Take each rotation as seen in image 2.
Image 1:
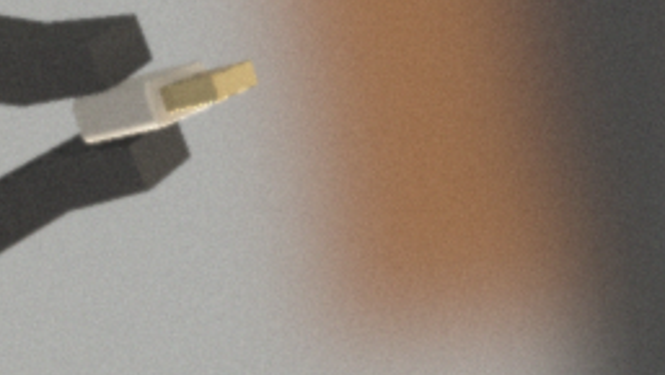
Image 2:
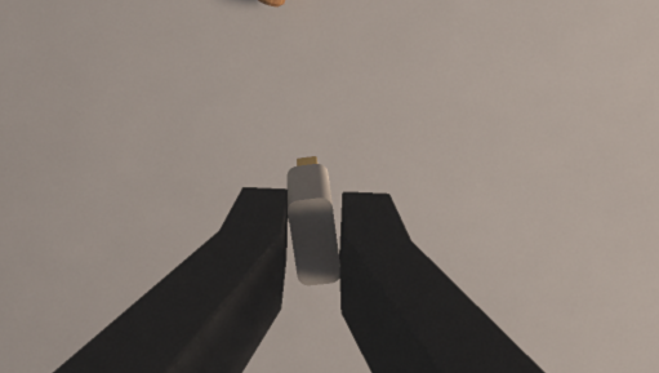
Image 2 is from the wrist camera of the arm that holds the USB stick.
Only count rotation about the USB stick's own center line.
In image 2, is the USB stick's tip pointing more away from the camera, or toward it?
away
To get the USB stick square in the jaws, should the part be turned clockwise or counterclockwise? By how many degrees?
clockwise, 9 degrees
